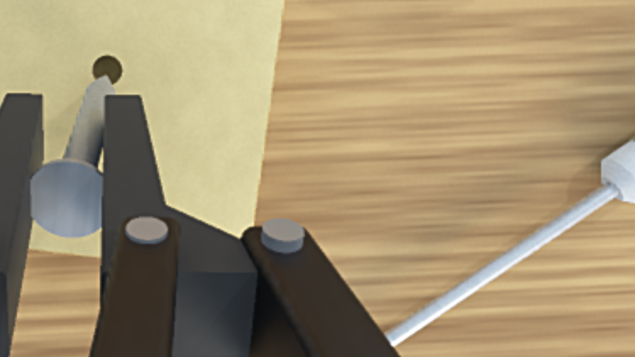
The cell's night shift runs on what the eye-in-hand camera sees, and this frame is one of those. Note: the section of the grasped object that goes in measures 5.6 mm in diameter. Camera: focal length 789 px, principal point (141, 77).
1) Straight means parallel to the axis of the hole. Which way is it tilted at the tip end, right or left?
right
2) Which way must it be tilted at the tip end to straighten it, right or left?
left
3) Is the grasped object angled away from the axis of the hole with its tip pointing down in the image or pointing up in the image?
Up
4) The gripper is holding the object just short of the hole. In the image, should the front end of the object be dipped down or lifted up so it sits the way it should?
down
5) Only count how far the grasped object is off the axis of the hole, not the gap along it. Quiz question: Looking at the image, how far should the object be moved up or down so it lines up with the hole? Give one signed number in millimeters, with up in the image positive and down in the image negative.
+1.2 mm
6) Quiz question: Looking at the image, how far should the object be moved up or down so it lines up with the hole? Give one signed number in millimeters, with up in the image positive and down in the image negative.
+1.2 mm
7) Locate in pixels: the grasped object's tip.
(105, 77)
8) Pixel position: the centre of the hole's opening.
(107, 70)
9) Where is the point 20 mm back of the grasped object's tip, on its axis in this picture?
(92, 121)
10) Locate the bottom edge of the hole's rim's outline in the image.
(107, 85)
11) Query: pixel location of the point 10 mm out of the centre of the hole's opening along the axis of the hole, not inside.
(107, 72)
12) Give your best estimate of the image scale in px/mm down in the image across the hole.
5.1
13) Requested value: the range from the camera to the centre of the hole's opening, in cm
15.6 cm
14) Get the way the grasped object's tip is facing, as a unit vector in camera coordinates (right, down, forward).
[0.07, -0.38, 0.92]
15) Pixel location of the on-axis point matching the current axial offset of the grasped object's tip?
(107, 71)
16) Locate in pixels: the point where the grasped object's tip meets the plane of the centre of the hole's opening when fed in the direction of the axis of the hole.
(105, 76)
